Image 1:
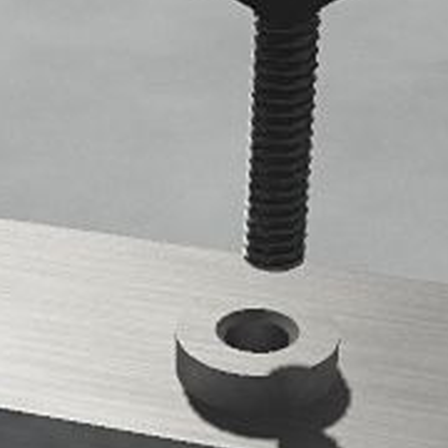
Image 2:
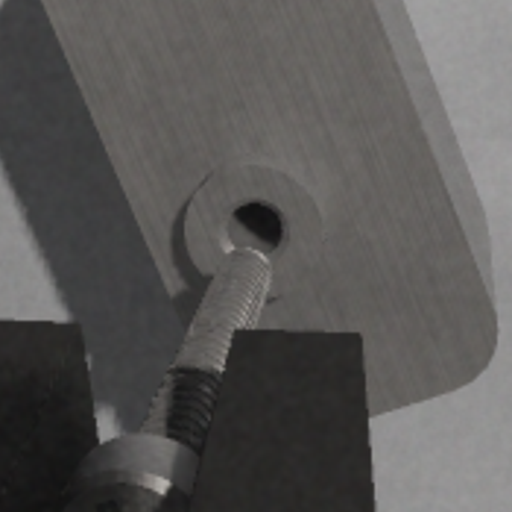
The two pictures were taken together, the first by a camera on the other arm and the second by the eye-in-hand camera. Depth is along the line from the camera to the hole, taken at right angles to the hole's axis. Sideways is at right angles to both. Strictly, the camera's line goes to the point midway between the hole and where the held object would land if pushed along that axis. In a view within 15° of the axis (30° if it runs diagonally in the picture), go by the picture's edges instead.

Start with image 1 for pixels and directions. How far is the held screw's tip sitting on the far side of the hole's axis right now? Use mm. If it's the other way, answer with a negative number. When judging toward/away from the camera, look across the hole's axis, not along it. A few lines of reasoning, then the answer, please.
Image 1: tip at [273, 258], hole at [257, 330]
Image 2: tip at [246, 272], hole at [253, 232]
Let g be the gap along the axis, d the offset away from image 1's camera, and s the offset to the right in image 1
s ≈ 1.3 mm
In image 1 it looks 6.9 mm out along the axis: 0.85 g + 0.53 d = 6.9
In image 2 it looks 4.0 mm out along the axis: 0.4 g - 0.78 d + 0.48 s = 4.0
Solving: g = 8.2 mm, d = -0.1 mm
Answer: -0.1
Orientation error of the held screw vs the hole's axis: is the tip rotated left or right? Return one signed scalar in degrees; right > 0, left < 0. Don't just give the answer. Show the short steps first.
Tip at [273, 258]
20 mm back along its center line: [284, 60]
If it were straight, that would be at [282, 59]
The difference has a component of 1.9 px right
At about 11.45 px/mm, that's 1.9 / 11.45 = 0.2 mm
Its tail end leans asin(0.2 / 20) = 1° that way, so its tip points left
Answer: -1
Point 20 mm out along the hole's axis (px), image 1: [264, 143]
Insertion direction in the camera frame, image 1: [0.01, 0.86, 0.51]
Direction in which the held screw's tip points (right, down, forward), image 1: [0.01, 0.85, 0.52]
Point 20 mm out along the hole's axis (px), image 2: [217, 312]
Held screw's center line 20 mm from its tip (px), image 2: [205, 367]
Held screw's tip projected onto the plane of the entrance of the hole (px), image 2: [259, 242]
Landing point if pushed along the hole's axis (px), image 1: [270, 331]
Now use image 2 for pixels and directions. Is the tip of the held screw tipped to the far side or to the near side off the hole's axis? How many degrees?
0°
